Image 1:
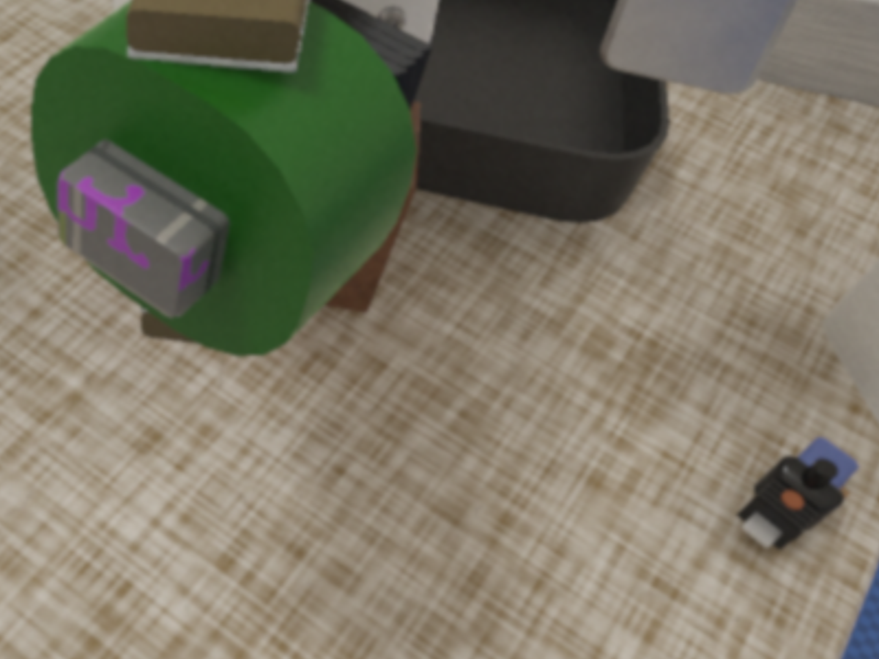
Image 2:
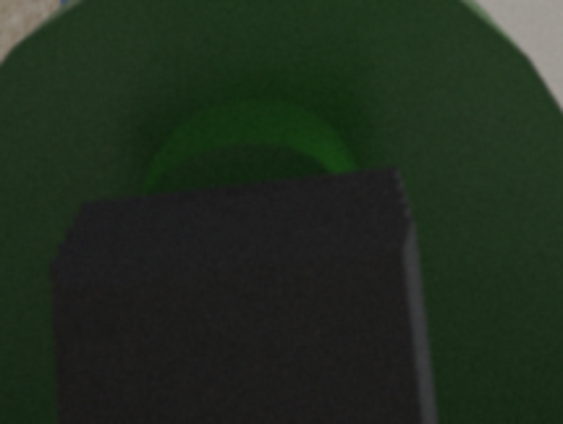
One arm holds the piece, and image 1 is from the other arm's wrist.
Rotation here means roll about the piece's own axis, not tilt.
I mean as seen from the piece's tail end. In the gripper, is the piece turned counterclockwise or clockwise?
counterclockwise
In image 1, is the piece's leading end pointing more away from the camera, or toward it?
toward
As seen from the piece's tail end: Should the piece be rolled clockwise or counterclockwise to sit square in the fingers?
clockwise
